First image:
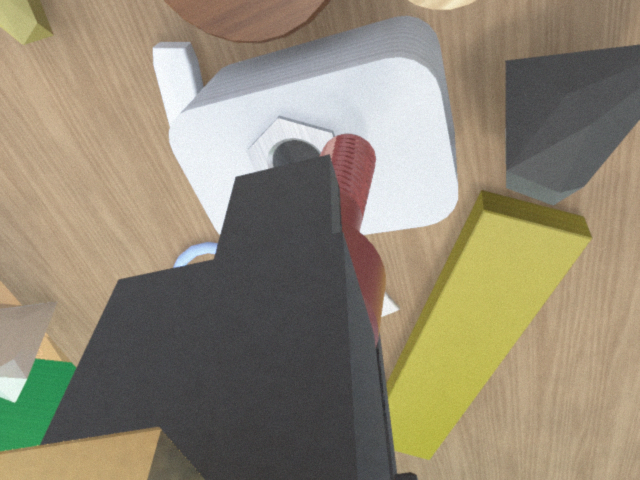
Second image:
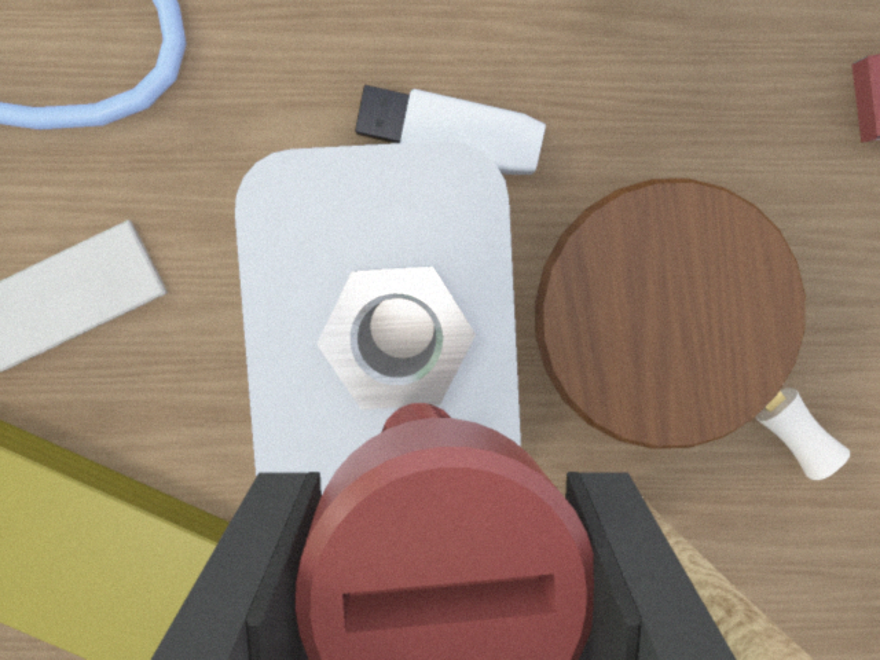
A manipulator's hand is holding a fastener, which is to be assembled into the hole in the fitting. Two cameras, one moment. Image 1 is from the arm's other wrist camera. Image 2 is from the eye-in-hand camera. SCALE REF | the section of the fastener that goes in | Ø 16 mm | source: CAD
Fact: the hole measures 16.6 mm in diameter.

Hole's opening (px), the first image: (296, 166)
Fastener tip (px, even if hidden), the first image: (349, 158)
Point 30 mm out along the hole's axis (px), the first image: (272, 223)
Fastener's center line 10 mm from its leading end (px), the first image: (343, 175)
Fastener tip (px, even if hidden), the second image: (419, 440)
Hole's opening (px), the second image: (396, 339)
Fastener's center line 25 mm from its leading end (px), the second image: (426, 477)
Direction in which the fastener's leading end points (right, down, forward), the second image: [-0.08, -0.07, 0.99]
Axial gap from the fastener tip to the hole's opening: 8.6 mm
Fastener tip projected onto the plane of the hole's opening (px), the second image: (419, 430)
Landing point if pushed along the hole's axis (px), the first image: (353, 143)
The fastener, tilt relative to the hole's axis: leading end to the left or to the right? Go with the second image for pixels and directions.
Left
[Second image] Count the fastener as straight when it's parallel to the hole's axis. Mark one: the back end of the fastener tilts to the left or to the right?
right
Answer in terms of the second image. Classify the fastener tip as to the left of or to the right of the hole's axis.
Right
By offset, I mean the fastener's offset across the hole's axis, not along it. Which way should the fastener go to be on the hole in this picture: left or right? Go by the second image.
left
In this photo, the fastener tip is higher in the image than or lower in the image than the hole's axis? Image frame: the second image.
Lower
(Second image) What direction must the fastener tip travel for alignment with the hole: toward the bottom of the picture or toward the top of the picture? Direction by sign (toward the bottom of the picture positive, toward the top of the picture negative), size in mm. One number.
-19.3
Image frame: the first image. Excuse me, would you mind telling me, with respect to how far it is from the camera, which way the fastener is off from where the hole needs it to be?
Too near the camera
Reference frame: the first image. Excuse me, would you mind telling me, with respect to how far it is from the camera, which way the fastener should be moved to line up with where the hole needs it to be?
Farther from the camera
